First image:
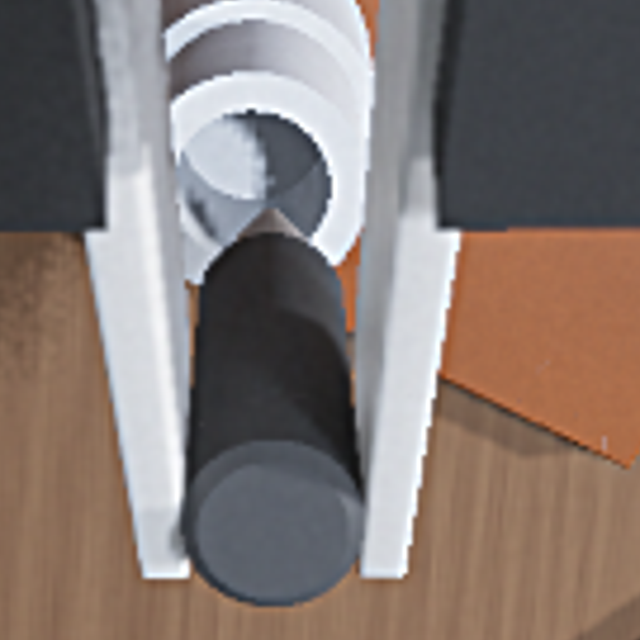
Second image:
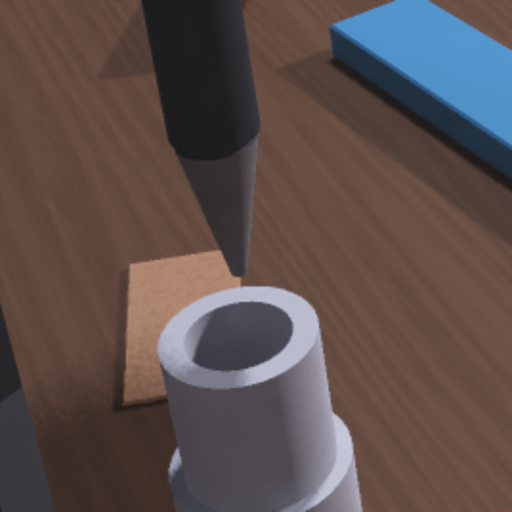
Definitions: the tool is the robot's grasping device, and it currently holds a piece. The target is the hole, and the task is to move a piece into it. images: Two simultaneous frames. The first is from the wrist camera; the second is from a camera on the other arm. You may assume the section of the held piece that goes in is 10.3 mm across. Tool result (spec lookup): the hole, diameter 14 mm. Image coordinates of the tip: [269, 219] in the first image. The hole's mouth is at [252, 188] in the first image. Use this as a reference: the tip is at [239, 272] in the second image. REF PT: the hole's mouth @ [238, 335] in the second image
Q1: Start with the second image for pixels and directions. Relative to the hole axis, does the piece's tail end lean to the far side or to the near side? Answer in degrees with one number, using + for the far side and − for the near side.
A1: 0.0
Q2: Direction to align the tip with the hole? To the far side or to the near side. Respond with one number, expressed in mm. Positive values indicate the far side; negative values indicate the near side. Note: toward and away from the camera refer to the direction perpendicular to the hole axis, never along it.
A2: -0.5
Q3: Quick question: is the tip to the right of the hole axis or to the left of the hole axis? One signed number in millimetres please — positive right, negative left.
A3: 1.5
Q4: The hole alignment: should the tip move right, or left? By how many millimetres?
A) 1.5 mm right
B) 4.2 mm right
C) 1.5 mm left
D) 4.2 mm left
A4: C
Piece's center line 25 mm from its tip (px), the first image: [271, 320]
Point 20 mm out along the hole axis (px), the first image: [250, 260]
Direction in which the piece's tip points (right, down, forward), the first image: [-0.01, -0.42, 0.91]
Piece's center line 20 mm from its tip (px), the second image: [215, 137]
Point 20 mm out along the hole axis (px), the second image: [214, 205]
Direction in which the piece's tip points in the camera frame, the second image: [0.06, 0.88, 0.47]
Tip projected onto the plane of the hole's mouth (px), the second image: [249, 330]
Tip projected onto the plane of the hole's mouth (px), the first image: [269, 187]
